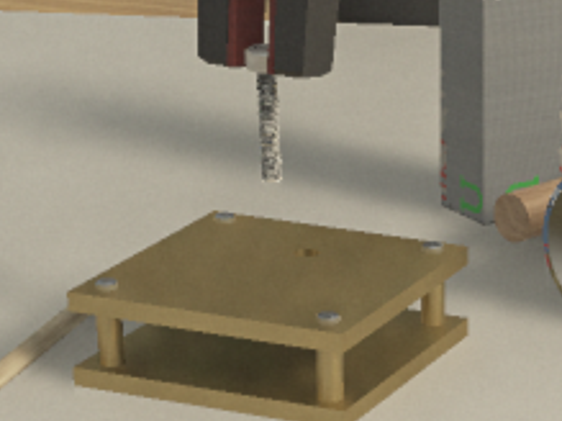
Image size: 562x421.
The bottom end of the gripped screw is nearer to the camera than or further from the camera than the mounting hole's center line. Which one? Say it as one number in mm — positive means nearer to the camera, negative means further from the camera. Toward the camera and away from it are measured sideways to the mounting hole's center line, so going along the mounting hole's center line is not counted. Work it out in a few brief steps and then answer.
Tip at (272, 179), mounting hole at (306, 252)
Gap along the axis ≈ 17.4 mm
Pushed straight in, it lands at (275, 265)
Its miss has a component of 12.4 px nearer to the camera
Scale that way ≈ 1.55 px/mm
Offset = 12.4 / 1.55 = 8.0 mm
Answer: 8.0
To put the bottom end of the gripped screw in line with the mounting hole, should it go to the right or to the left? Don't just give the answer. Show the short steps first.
Tip at (272, 179), mounting hole at (306, 252)
Gap along the axis ≈ 17.4 mm
Pushed straight in, it lands at (275, 265)
Its miss has a component of 31.5 px to the left
Scale that way ≈ 5.05 px/mm
Offset = 31.5 / 5.05 = 6.2 mm
Answer: right
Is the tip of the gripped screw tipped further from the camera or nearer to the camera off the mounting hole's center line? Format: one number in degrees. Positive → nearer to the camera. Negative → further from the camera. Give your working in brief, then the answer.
Tip at (272, 179)
20 mm back along its center line: (266, 76)
If it were straight, that would be at (268, 76)
The difference has a component of 0.4 px nearer to the camera
At about 1.29 px/mm, that's 0.4 / 1.29 = 0.3 mm
Its upper end leans asin(0.3 / 20) = 1° that way, so its tip points further from the camera
Answer: -1
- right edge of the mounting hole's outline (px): (319, 252)
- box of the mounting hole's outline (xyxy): [293, 248, 319, 257]
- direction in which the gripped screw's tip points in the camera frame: [-0.02, 0.87, 0.49]
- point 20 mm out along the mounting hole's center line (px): (303, 154)
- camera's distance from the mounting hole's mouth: 53.7 cm
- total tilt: 1°
